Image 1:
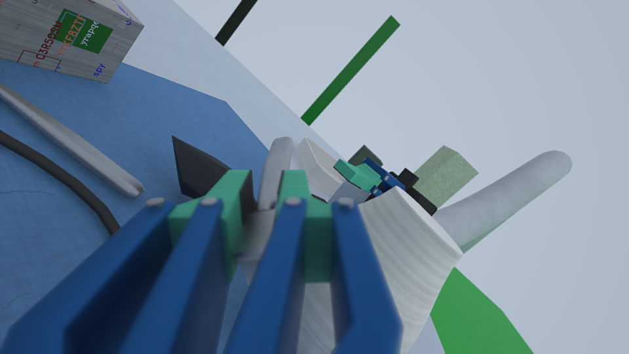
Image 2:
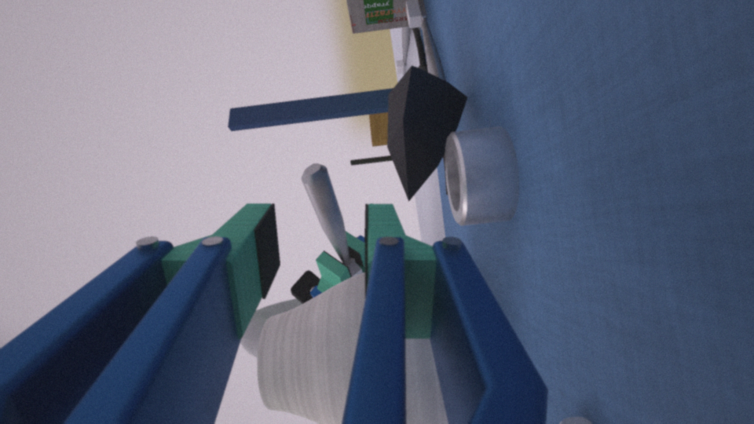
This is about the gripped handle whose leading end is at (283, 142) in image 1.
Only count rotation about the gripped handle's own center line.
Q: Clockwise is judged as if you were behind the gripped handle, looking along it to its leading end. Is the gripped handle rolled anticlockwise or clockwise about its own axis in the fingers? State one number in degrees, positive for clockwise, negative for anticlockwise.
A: -12
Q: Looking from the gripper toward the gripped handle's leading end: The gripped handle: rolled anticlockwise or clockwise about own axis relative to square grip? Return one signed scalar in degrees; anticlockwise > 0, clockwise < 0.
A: 12
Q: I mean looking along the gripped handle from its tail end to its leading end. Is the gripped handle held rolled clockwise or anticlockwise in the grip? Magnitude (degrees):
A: anticlockwise, 12°
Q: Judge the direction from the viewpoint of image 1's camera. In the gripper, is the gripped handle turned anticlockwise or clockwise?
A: anticlockwise
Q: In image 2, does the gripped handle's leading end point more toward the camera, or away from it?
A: toward
